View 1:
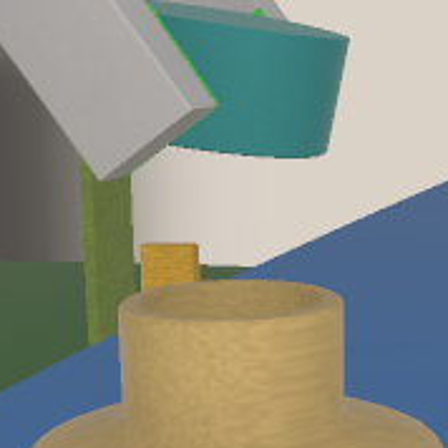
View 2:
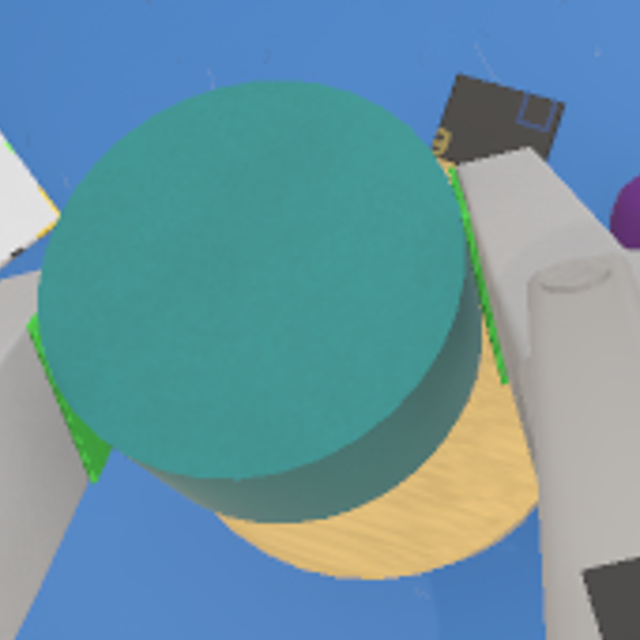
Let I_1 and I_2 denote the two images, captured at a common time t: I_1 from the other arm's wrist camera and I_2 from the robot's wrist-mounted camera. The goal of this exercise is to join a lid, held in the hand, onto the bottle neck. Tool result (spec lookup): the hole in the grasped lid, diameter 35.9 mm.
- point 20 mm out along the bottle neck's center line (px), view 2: (317, 289)
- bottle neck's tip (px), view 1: (230, 298)
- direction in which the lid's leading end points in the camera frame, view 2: [0.14, 0.40, 0.91]
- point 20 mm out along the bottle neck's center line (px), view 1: (227, 168)
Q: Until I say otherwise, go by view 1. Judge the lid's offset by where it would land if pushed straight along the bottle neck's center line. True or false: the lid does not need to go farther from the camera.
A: True
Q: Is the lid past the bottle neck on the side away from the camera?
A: Yes
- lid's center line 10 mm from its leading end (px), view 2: (270, 298)
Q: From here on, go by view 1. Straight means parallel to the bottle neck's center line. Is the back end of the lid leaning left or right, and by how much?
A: Right, 11°
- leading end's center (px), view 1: (196, 129)
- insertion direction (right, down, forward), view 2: [0.10, 0.22, 0.97]
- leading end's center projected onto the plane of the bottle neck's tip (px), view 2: (335, 373)
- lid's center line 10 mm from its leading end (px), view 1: (207, 65)
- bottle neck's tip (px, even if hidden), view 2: (345, 324)
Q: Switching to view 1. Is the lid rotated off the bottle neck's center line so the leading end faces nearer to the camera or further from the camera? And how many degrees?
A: 4° further
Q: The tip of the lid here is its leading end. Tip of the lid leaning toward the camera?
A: No
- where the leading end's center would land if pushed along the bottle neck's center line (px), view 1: (201, 293)
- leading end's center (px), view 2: (295, 336)
